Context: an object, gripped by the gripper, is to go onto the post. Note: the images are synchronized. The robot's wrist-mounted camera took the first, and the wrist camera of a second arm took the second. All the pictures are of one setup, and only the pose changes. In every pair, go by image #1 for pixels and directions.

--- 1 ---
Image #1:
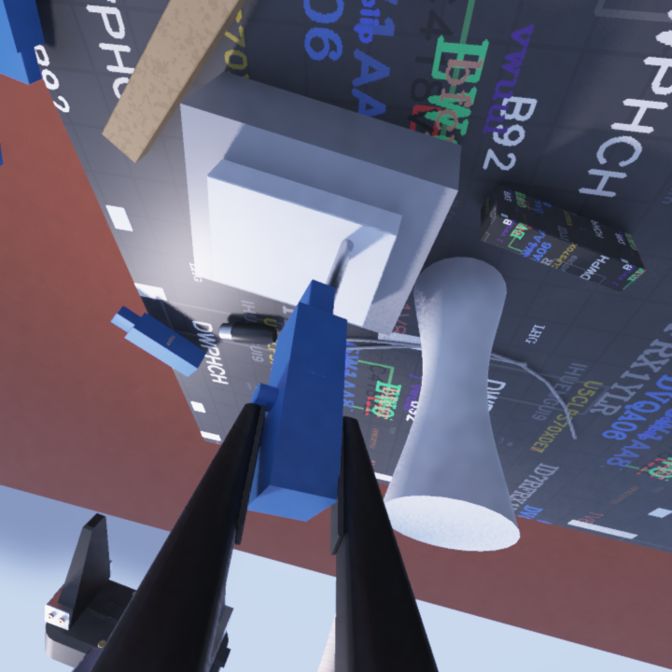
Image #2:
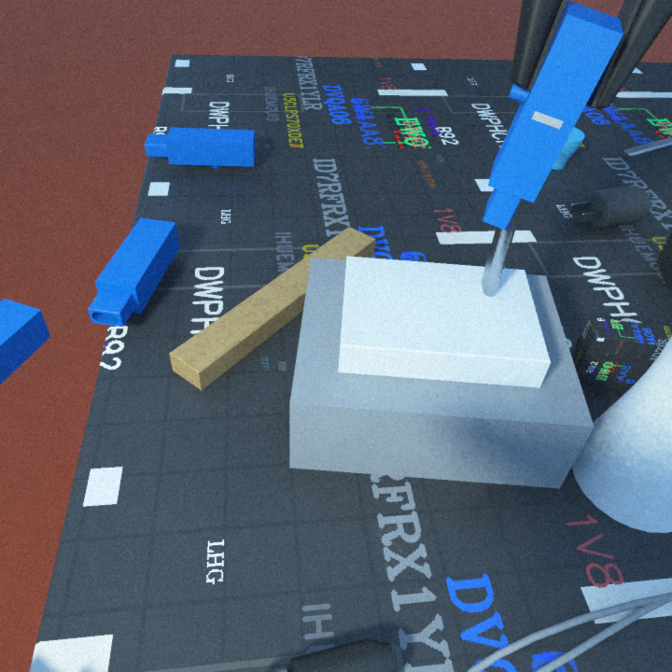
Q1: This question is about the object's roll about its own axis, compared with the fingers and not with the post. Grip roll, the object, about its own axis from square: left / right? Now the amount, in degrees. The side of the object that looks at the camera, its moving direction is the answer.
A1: 14.5° right
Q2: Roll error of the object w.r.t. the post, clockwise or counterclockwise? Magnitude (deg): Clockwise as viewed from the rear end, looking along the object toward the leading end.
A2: 14.5° clockwise
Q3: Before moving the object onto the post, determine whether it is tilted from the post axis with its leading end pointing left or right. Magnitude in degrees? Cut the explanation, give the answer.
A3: 10.3° left
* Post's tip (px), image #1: (326, 302)
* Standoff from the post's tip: 1 mm

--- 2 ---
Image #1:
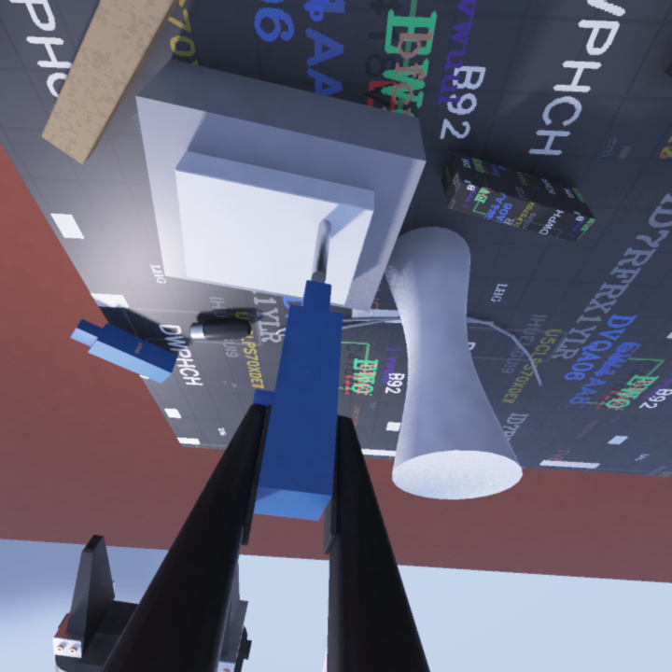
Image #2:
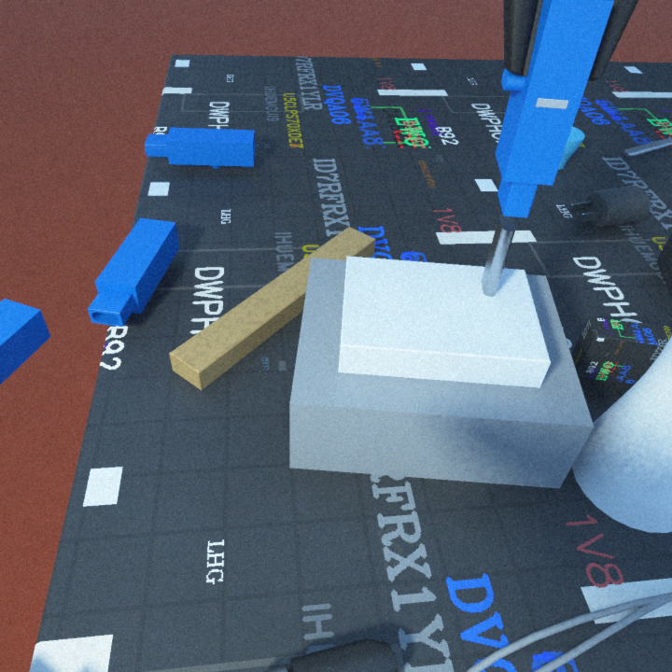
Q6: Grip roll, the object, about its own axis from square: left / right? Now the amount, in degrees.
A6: 0.0°
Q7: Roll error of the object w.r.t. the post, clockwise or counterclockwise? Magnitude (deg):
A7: 0.0°
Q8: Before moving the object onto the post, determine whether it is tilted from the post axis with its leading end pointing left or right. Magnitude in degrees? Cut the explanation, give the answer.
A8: 0.0°
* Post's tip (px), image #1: (317, 283)
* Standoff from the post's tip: 8 mm

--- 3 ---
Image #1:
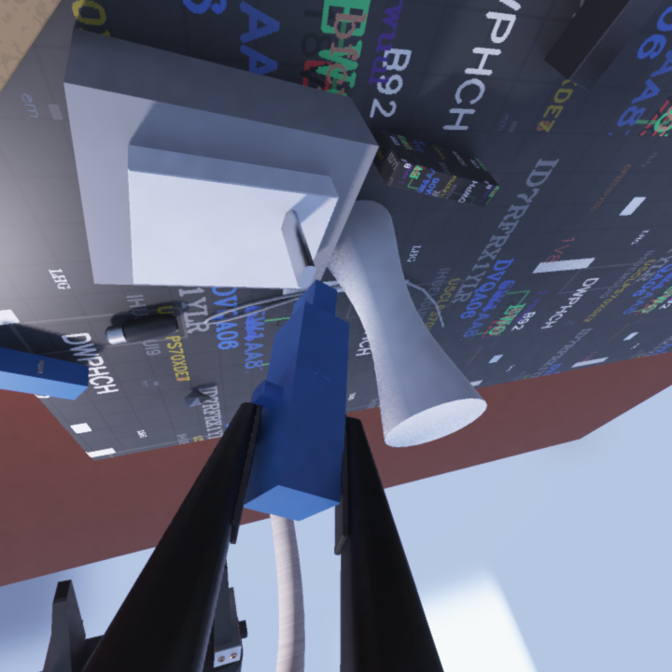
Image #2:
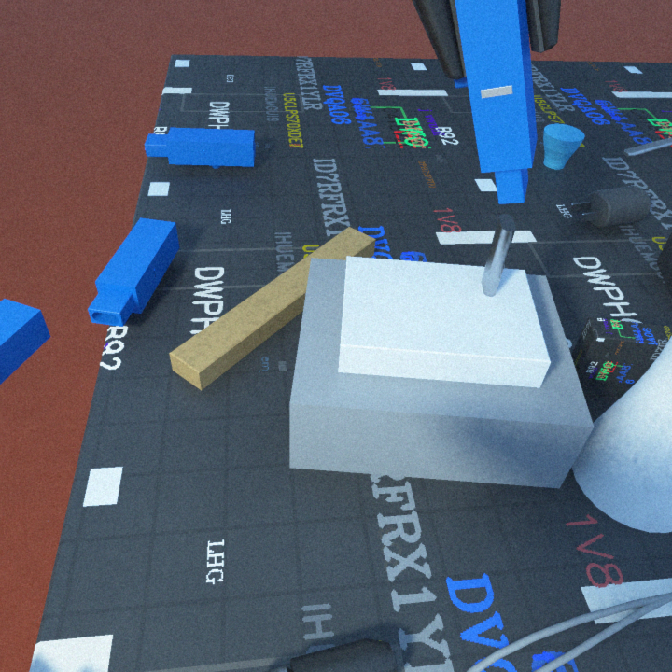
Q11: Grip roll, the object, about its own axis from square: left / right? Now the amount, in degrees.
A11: 23.0° right
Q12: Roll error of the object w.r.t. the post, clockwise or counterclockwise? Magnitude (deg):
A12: 14.9° clockwise
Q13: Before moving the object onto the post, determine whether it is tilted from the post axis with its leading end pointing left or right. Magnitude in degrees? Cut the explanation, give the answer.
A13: 17.2° right
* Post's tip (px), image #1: (306, 277)
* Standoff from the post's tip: 13 mm

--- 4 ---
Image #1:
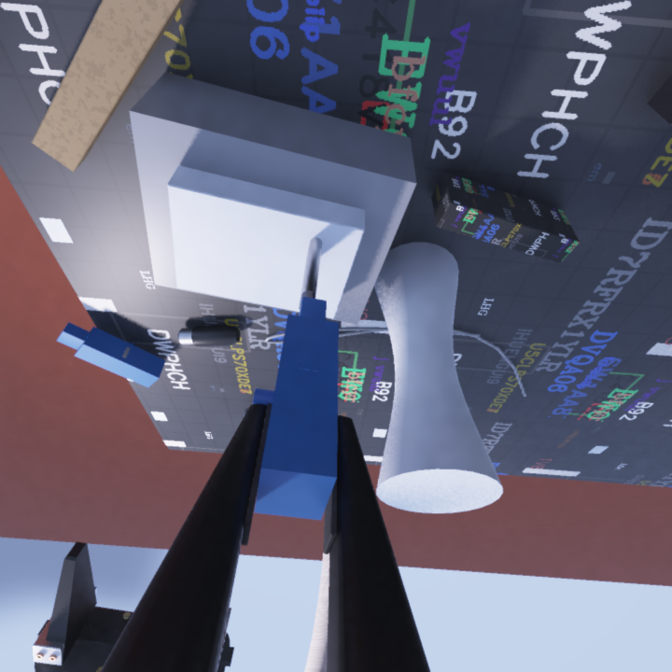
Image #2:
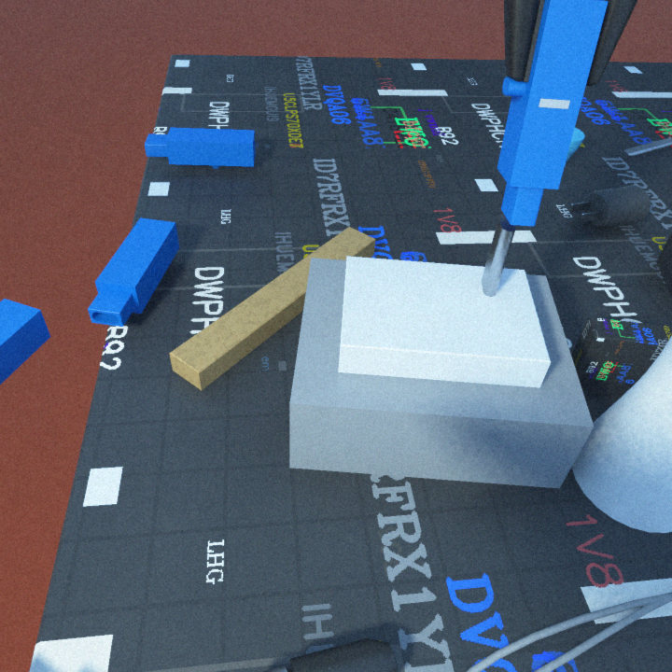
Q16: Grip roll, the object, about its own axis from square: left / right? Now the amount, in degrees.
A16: 0.0°
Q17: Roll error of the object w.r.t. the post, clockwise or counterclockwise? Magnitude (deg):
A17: 2.0° counterclockwise
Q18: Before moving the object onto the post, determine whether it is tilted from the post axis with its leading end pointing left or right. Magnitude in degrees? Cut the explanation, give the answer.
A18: 0.8° left
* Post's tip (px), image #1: (307, 302)
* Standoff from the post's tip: 4 mm
